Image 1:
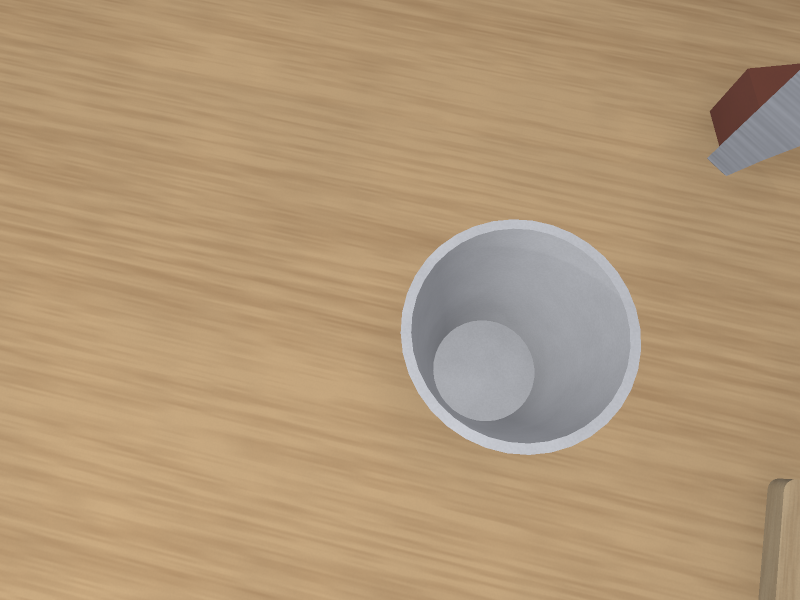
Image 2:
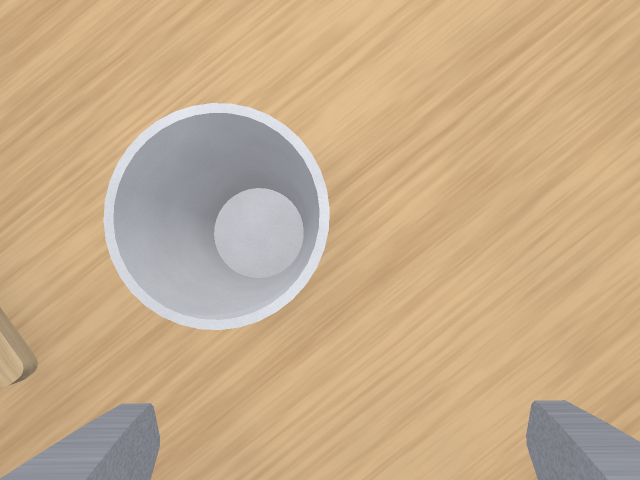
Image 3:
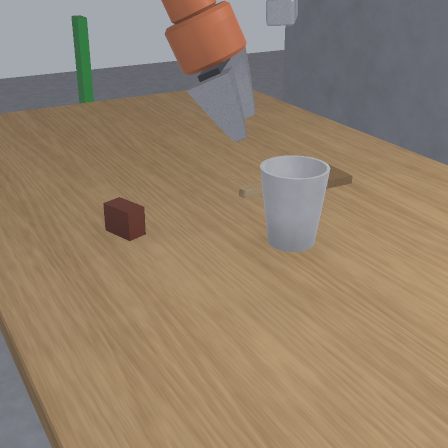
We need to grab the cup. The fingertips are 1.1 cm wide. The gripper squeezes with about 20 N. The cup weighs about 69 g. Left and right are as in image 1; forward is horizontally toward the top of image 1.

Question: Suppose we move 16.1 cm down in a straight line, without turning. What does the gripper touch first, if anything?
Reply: The table
